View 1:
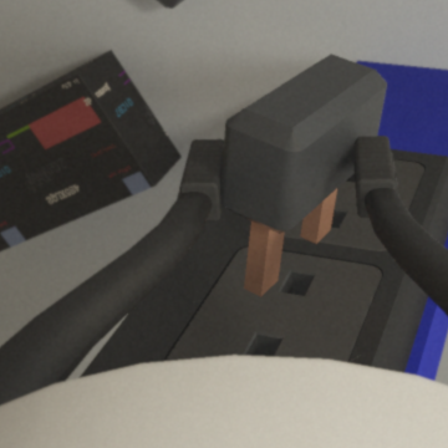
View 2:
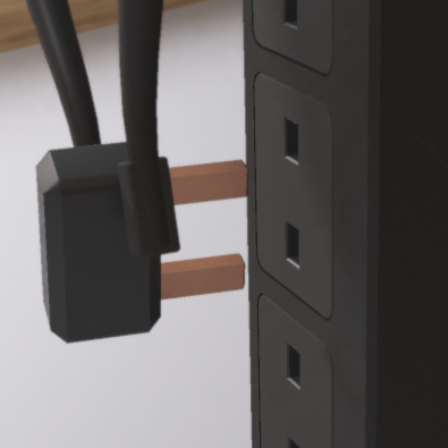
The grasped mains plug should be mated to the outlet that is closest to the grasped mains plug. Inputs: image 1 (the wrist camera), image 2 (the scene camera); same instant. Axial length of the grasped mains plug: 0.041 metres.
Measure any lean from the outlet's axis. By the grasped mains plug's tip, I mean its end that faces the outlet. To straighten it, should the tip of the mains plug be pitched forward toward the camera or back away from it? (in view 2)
The tip should be pitched back away from the camera.

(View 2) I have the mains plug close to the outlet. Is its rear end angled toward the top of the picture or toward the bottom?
Top

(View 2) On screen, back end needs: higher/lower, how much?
Lower, 3°

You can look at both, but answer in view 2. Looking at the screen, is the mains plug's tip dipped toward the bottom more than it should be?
Yes

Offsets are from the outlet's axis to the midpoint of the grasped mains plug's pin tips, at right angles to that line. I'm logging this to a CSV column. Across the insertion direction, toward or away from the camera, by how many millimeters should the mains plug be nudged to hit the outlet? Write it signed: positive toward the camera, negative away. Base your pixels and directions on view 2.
2.4

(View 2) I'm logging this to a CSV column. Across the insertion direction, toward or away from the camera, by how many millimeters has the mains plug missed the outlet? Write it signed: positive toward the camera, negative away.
-2.4

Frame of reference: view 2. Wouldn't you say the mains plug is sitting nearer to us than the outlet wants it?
No

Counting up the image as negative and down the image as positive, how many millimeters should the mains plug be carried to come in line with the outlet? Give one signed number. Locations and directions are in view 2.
-4.7 mm

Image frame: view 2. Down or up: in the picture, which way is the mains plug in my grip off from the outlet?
down

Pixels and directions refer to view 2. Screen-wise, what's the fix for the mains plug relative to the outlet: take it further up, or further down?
Take it further up on the screen.
